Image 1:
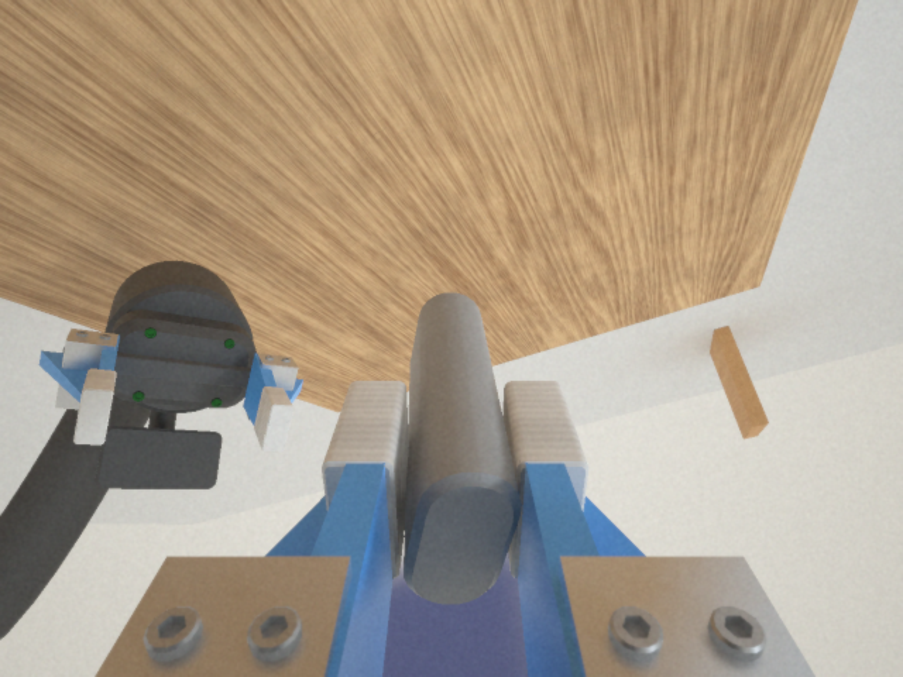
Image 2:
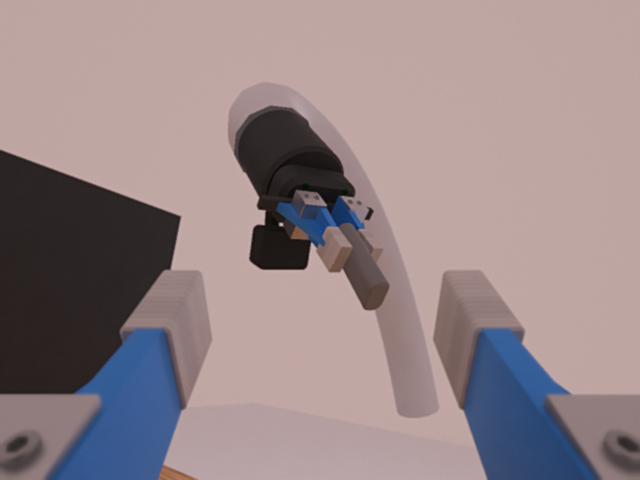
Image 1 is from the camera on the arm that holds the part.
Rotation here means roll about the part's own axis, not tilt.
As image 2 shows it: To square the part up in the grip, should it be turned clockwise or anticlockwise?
clockwise
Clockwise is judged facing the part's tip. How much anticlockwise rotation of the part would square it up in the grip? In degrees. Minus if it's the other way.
-11
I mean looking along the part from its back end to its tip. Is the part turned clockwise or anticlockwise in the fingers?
clockwise
